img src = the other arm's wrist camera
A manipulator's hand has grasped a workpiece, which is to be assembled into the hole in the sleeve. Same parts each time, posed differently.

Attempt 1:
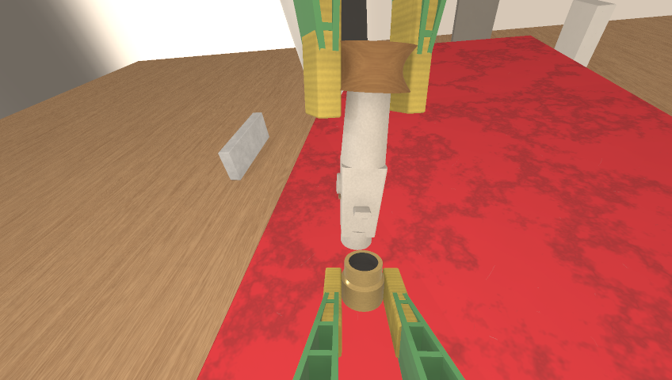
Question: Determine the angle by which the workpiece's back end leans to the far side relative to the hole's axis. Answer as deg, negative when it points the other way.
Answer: -3

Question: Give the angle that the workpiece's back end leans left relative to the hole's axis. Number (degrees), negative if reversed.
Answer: -3
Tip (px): (355, 240)
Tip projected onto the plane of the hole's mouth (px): (355, 264)

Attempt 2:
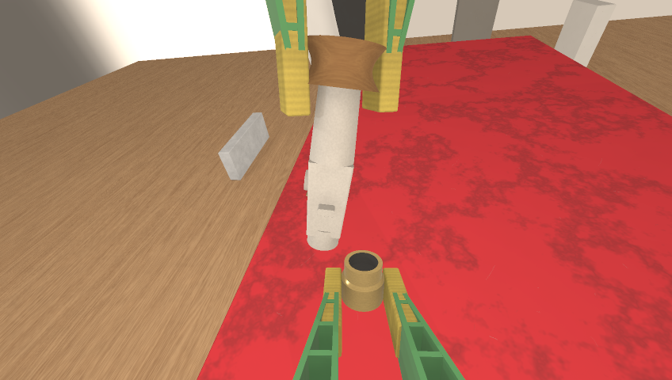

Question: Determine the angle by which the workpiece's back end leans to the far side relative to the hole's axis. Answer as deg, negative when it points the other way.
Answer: 1

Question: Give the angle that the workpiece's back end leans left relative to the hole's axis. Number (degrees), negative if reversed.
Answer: -7
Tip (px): (322, 242)
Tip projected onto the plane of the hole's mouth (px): (323, 267)

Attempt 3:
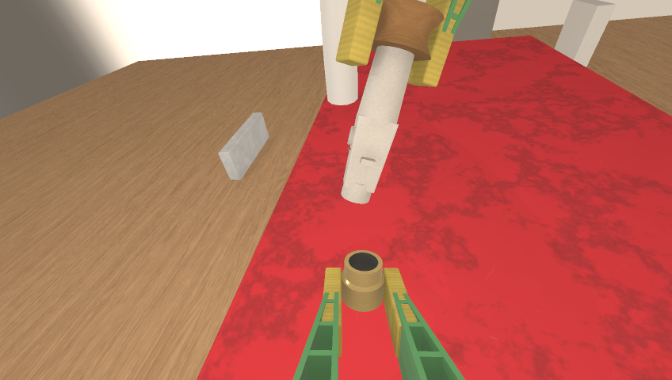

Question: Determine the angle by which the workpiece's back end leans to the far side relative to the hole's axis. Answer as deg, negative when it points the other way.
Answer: 4

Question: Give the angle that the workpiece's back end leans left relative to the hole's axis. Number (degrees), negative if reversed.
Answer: -13
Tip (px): (354, 197)
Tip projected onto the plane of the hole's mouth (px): (353, 247)

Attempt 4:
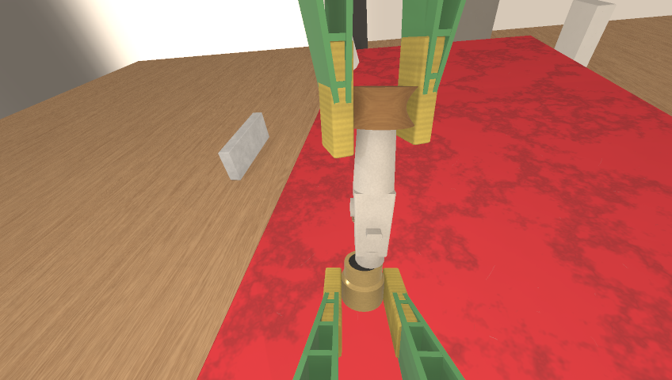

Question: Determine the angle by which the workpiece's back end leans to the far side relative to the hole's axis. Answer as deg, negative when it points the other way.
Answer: 0

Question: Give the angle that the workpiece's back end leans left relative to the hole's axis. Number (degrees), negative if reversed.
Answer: 0
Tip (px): (369, 259)
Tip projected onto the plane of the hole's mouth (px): (369, 259)
